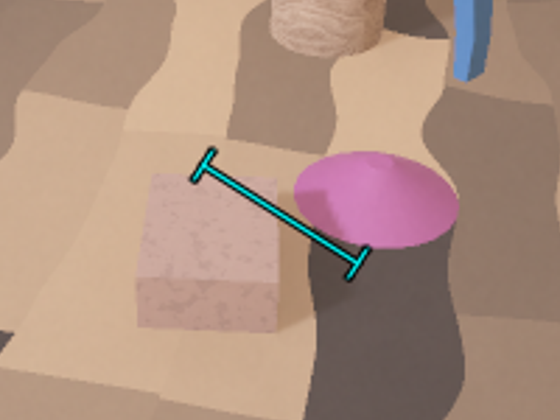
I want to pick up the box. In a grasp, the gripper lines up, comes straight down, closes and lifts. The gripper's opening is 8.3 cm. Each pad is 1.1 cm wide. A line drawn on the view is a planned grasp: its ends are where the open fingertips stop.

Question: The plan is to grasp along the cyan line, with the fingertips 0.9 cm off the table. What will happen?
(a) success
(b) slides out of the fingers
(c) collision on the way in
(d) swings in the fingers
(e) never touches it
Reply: b
